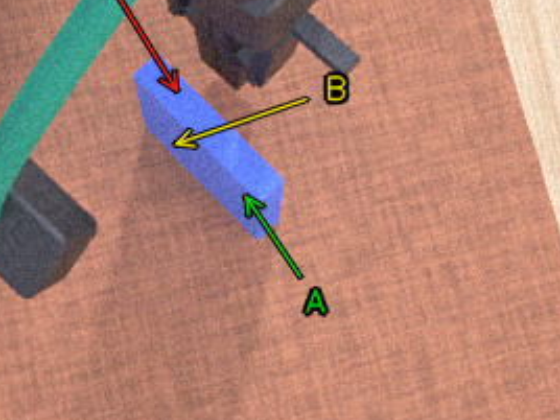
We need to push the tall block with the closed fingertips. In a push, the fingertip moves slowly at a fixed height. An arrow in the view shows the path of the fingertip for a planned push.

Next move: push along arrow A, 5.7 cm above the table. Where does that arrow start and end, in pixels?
From [300, 276] to [246, 197]

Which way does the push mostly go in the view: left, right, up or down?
up

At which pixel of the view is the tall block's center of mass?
[210, 152]

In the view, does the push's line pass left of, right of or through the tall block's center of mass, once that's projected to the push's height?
Through it

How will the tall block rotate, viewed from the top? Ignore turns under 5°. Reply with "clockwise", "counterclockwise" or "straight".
straight
